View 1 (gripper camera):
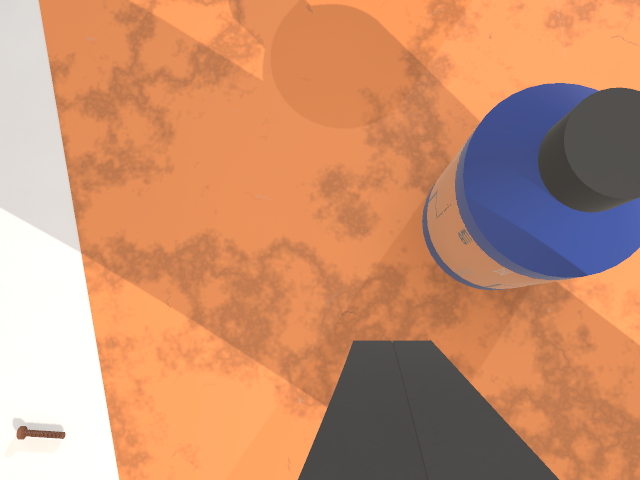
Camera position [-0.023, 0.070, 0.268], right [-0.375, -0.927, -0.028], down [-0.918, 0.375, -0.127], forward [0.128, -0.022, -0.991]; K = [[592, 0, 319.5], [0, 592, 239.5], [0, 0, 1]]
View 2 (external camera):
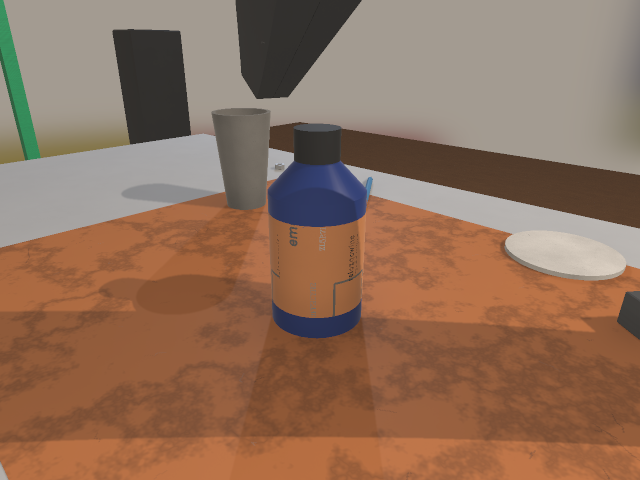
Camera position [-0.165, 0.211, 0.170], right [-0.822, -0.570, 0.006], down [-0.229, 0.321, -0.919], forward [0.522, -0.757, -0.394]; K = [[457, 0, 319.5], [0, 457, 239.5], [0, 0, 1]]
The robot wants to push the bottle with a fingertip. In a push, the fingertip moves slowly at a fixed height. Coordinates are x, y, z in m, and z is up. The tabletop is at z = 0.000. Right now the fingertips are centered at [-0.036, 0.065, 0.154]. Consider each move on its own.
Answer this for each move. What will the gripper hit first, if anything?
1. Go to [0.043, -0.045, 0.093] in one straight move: The bottle
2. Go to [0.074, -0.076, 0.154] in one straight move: Nothing
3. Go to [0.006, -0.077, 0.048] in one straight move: The bottle
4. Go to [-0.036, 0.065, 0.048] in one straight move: Nothing
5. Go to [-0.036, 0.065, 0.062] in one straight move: Nothing
